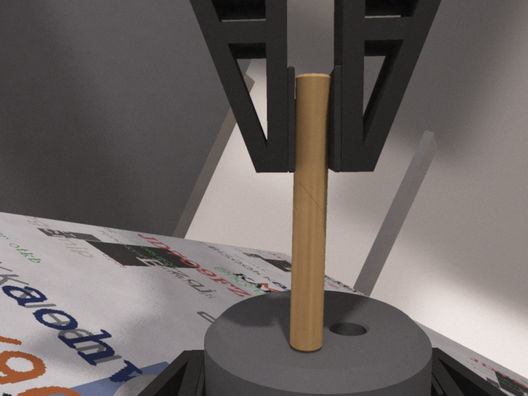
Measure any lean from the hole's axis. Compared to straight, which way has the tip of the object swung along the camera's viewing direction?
Away from the camera
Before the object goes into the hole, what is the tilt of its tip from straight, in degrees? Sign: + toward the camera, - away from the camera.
-2°
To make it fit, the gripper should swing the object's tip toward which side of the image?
Right
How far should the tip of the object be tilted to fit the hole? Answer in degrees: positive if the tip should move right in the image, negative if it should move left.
+2°
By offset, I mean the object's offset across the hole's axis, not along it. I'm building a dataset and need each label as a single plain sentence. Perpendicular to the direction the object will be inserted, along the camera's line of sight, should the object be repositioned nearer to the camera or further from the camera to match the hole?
It should be repositioned further from the camera.
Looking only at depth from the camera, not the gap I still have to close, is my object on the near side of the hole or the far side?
It's on the near side.
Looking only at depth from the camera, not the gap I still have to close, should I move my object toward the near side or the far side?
Toward the far side.
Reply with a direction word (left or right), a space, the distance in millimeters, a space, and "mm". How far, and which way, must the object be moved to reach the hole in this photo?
right 7 mm
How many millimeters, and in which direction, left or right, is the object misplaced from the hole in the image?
7 mm, left
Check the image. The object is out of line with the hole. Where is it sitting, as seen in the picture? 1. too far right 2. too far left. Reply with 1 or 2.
2
